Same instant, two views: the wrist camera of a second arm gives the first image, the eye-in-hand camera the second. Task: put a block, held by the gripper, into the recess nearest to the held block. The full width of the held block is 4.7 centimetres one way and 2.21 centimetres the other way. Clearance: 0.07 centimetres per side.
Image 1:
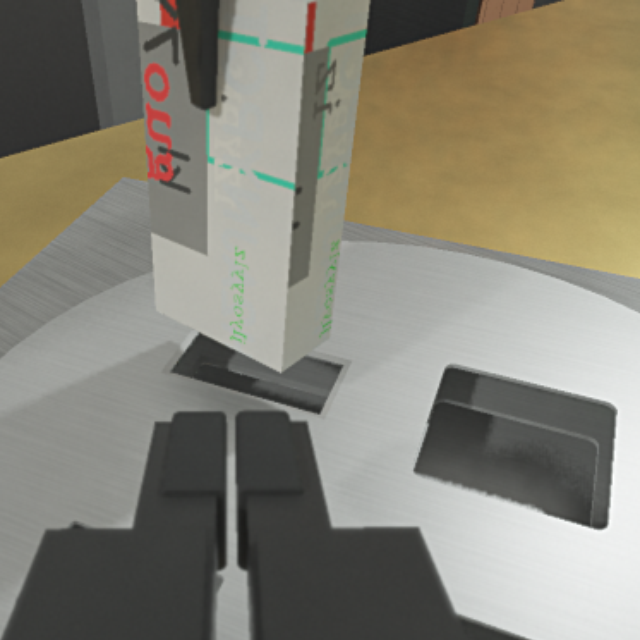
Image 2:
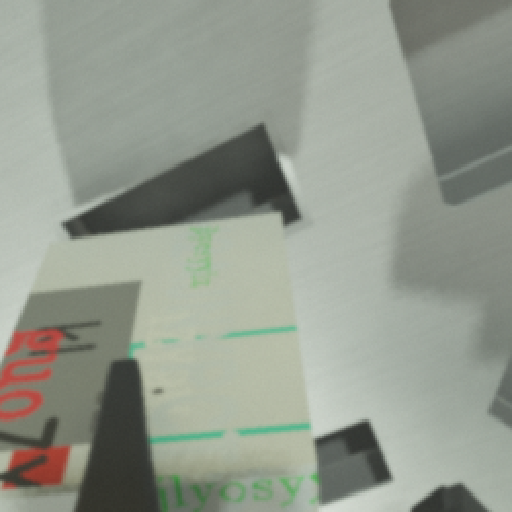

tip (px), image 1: (240, 326)
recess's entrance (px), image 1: (256, 366)
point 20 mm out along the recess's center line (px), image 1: (257, 313)
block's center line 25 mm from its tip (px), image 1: (242, 246)
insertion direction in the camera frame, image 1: [0.03, 0.71, 0.71]
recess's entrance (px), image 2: (181, 222)
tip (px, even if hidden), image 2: (170, 277)
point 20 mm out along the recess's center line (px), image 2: (183, 267)
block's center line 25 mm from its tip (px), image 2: (164, 332)
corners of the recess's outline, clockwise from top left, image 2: (60, 224), (264, 123), (303, 221), (110, 307)
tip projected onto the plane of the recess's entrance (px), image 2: (169, 241)
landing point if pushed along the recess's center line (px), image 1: (240, 368)
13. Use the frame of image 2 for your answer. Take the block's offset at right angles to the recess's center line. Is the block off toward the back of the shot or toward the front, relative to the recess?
Toward the back
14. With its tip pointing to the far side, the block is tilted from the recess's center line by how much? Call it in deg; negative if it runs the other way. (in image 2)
5
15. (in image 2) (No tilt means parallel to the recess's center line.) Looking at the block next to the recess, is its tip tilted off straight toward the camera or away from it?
Its tip is tilted off away from the camera.
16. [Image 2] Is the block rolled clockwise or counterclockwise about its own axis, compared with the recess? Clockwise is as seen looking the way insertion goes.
clockwise
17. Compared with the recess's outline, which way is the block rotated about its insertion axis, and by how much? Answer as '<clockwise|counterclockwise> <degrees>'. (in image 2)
clockwise 18
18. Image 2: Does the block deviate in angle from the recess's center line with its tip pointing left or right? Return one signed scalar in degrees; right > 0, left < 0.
3
